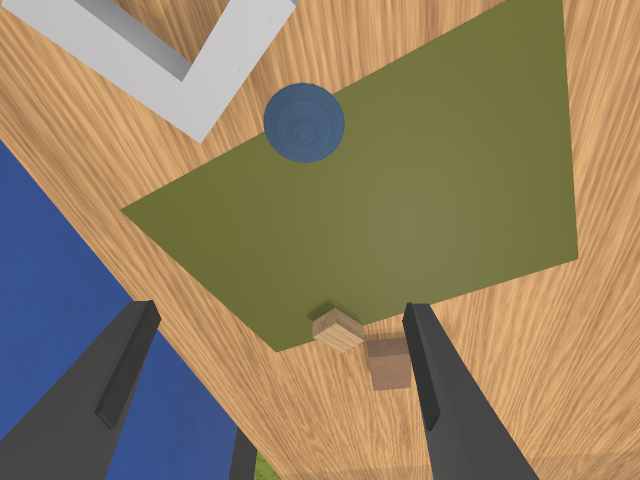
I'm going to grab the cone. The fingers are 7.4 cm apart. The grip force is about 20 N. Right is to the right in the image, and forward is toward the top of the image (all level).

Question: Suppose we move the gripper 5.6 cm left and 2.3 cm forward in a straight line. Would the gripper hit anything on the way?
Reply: No
